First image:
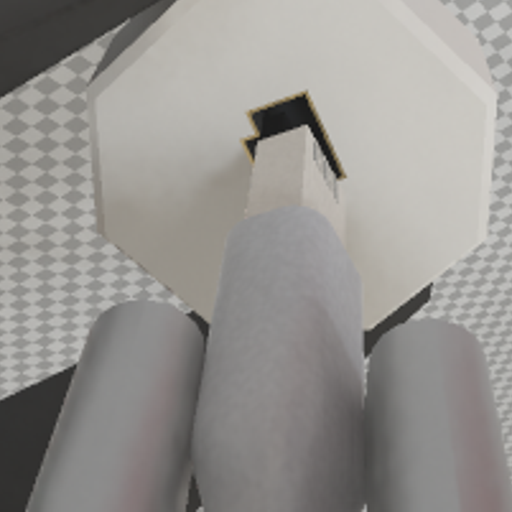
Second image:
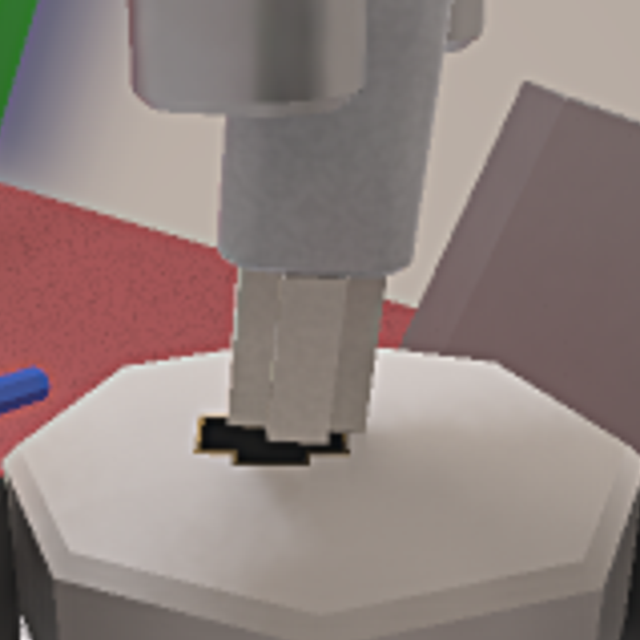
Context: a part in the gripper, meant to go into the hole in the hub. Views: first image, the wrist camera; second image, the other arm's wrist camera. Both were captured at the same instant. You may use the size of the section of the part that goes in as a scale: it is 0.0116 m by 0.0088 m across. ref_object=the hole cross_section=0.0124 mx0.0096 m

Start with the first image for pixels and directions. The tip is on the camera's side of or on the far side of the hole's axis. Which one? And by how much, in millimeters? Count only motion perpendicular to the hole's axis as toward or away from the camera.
2 mm to the far side
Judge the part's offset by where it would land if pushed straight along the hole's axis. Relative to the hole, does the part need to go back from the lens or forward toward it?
Forward toward the lens, 2 mm.
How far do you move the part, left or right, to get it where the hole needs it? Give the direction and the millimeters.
1 mm left
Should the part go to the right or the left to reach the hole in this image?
The left
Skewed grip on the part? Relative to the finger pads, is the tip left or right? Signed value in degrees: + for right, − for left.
0
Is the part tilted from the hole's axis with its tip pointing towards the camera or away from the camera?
towards
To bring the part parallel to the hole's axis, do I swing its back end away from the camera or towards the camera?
towards
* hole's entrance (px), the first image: [296, 145]
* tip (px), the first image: [302, 167]
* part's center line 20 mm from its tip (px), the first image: [292, 299]
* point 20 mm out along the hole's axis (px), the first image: [288, 253]
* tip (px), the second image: [294, 413]
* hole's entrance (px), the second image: [270, 434]
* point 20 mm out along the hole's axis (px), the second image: [269, 212]
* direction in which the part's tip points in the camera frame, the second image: [-0.01, 0.88, 0.47]
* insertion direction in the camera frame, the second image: [0.07, 0.91, 0.41]
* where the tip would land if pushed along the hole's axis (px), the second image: [293, 434]
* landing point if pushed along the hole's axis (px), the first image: [302, 158]
